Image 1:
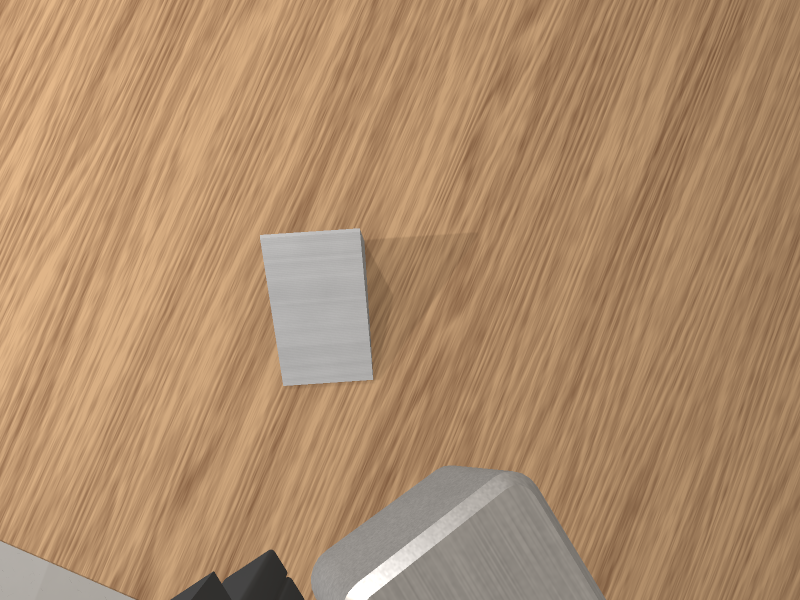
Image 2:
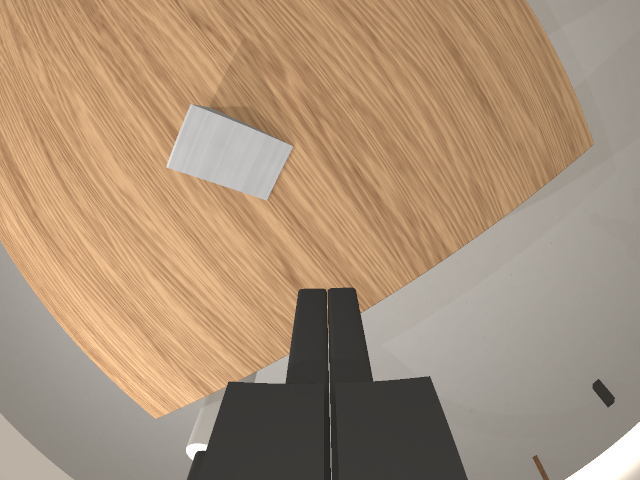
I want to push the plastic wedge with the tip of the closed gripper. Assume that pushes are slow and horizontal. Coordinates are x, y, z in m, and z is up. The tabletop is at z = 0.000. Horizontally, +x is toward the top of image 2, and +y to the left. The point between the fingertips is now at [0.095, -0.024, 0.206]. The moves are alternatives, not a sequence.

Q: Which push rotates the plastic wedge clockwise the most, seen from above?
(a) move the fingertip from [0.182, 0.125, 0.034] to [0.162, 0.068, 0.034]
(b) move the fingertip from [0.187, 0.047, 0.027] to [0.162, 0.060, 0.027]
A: (a)

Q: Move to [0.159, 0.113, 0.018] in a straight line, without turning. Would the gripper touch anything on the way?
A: Yes

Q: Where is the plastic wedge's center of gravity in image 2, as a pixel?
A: [220, 148]

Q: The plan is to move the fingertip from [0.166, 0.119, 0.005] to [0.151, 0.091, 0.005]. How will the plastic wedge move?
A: It slides along with almost no turn.

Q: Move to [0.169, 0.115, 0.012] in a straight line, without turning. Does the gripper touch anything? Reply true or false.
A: true

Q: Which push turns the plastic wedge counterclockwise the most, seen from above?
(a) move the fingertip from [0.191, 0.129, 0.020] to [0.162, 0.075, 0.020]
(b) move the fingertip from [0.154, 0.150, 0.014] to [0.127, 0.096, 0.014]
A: (b)

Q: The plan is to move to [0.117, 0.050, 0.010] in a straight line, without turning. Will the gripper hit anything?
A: Yes
